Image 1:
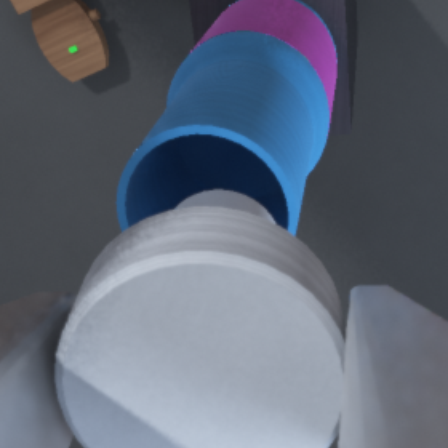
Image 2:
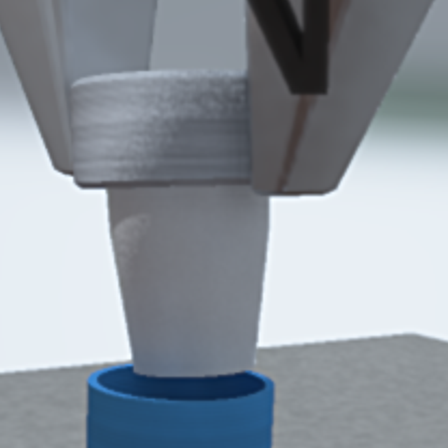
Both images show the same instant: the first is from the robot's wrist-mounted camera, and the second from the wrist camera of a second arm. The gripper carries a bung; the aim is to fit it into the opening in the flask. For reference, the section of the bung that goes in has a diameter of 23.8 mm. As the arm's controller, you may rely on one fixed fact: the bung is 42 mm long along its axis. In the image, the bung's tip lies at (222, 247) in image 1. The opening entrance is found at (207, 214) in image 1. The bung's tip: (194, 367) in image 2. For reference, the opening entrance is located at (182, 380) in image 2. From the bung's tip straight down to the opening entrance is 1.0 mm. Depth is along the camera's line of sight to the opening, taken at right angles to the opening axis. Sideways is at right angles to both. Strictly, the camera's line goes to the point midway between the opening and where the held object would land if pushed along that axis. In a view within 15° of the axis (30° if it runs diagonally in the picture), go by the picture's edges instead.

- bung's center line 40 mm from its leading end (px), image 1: (207, 380)
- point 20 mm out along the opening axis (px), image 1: (184, 269)
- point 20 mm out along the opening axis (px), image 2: (187, 244)
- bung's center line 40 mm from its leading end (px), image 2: (185, 97)
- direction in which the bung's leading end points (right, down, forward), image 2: [0.03, 1.00, 0.09]
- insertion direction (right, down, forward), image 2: [-0.05, 0.99, 0.15]
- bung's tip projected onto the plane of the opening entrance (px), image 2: (194, 374)
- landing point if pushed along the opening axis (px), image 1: (223, 244)

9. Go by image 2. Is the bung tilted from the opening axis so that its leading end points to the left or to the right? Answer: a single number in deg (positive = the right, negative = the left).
4

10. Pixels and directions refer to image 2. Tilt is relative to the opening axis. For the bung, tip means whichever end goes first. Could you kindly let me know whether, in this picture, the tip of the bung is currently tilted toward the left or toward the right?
The tip is tilted toward the right.

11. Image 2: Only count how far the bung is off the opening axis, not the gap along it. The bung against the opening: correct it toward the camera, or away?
toward the camera

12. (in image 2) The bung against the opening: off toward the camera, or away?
away

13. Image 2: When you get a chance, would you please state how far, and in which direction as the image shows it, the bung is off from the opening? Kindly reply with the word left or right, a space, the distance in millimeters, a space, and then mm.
right 2 mm

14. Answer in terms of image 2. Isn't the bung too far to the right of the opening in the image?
Yes

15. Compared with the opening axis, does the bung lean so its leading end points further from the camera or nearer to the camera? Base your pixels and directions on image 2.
nearer

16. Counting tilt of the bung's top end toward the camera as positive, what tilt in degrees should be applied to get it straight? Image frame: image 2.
4°
